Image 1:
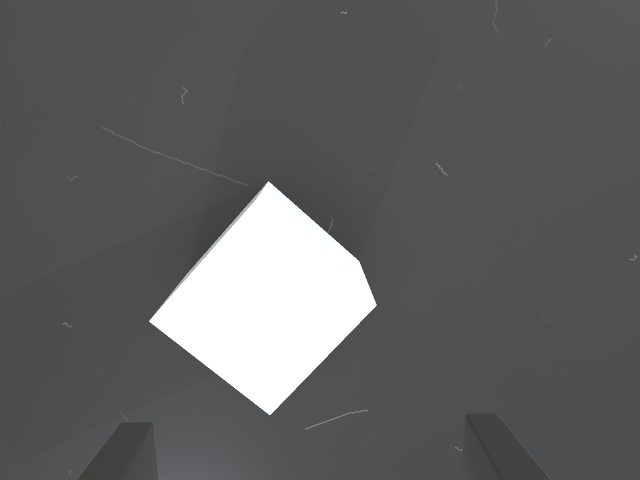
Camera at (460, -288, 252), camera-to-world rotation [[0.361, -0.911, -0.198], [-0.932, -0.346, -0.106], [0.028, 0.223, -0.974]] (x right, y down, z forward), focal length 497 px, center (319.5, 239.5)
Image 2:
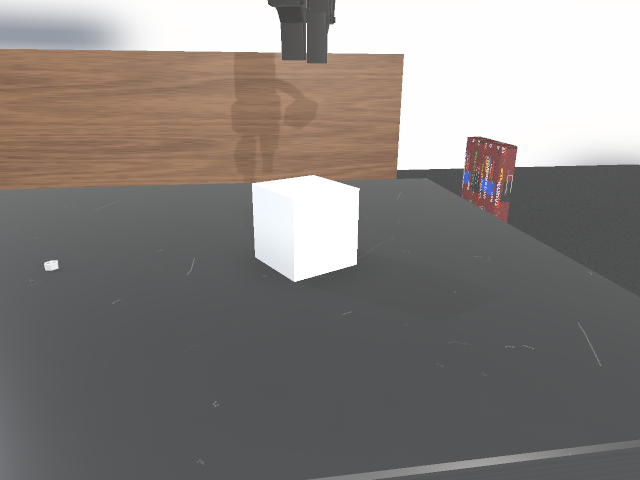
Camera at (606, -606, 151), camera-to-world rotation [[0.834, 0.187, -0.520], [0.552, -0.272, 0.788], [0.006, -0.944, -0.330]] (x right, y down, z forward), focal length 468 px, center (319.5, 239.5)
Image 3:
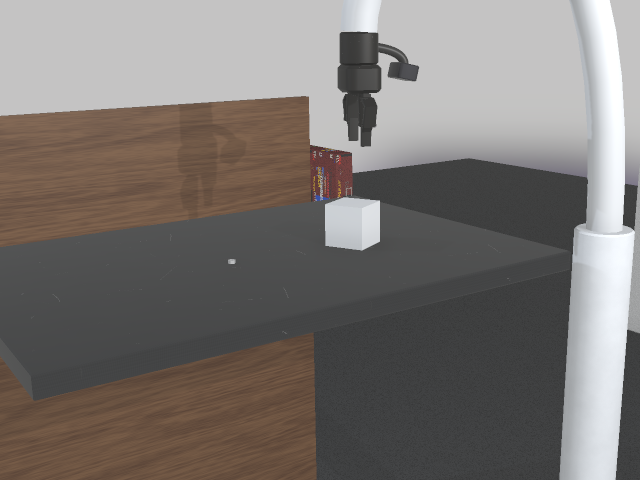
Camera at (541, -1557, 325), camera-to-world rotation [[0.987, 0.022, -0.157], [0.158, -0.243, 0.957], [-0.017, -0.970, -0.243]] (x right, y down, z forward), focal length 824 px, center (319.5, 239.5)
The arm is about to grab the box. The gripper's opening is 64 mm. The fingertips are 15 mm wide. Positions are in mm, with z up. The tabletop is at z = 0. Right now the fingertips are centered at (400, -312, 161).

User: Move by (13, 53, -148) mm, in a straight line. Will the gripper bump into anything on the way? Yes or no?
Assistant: Yes

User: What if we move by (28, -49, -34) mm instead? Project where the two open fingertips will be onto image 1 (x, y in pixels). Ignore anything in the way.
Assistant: (395, 341) and (626, 336)

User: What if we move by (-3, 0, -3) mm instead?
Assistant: (155, 456) and (454, 448)

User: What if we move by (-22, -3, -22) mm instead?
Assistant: (166, 472) and (411, 465)
